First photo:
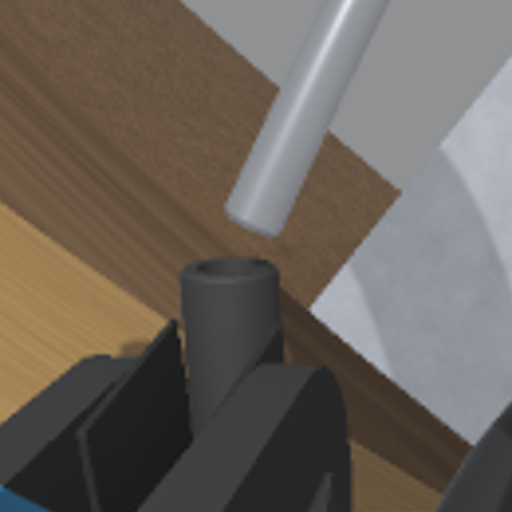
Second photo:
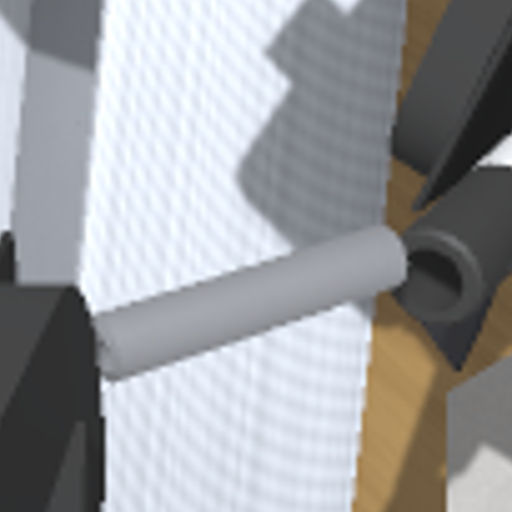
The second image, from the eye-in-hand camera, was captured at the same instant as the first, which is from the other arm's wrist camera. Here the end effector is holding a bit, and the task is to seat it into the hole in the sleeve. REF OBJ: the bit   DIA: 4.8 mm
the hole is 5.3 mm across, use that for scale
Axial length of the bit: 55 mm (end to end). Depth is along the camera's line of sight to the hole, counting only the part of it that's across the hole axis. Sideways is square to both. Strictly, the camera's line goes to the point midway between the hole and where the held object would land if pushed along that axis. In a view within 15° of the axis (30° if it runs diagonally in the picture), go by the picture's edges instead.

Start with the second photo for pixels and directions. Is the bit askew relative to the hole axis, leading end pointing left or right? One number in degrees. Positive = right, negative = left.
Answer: 20
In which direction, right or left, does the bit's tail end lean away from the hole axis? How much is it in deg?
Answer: 20° left
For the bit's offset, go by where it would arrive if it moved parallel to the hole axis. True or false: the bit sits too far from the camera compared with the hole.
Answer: False
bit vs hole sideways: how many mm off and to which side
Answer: 3.5 mm, left
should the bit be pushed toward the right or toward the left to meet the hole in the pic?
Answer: toward the right
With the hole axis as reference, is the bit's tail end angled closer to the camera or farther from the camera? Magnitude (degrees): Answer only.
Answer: 19° farther
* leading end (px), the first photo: [249, 226]
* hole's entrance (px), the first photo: [228, 266]
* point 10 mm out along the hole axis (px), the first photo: [222, 145]
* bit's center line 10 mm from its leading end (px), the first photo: [302, 112]
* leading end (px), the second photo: [391, 253]
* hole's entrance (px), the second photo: [431, 280]
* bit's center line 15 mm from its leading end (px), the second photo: [220, 311]
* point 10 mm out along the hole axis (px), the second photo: [375, 336]
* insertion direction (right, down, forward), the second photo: [0.41, -0.19, 0.89]
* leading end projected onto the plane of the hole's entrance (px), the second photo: [413, 233]
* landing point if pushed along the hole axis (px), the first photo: [251, 275]
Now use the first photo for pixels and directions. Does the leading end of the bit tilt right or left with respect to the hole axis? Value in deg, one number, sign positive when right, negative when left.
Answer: -27
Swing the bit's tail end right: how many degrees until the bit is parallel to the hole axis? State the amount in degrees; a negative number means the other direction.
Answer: -27
